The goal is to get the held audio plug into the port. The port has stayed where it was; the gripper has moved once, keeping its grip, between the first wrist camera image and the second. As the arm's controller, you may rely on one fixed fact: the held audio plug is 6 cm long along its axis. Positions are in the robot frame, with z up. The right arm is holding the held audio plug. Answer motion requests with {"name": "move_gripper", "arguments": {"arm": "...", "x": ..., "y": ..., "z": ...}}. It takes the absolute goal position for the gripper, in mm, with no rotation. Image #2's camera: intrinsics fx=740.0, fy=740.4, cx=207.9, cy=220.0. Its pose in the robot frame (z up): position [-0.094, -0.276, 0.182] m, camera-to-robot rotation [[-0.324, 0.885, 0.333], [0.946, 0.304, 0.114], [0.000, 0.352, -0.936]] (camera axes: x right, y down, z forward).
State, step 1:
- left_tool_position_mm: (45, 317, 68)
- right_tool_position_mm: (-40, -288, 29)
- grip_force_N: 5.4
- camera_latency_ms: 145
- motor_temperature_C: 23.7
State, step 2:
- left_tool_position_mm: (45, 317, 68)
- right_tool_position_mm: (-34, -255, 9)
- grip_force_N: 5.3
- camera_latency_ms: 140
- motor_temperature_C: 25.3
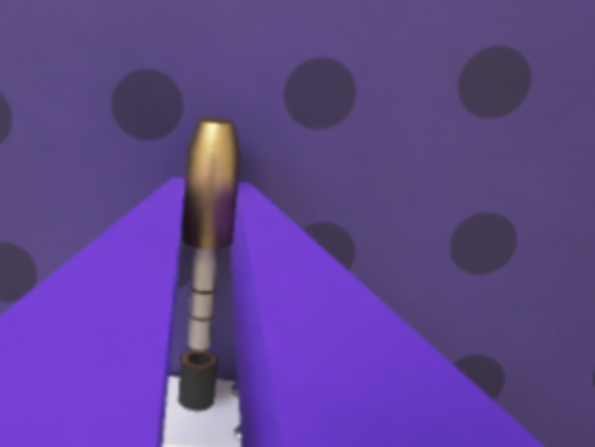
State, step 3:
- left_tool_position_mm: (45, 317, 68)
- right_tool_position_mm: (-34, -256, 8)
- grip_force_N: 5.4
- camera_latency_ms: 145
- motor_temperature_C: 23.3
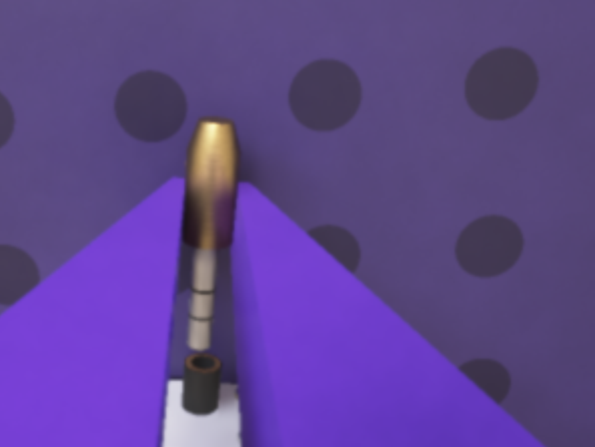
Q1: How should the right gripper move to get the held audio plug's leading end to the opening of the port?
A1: {"name": "move_gripper", "arguments": {"arm": "right", "x": -29, "y": -253, "z": 7}}
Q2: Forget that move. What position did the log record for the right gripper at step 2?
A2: (-34, -255, 9)
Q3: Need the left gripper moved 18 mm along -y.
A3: {"name": "move_gripper", "arguments": {"arm": "left", "x": 45, "y": 299, "z": 68}}
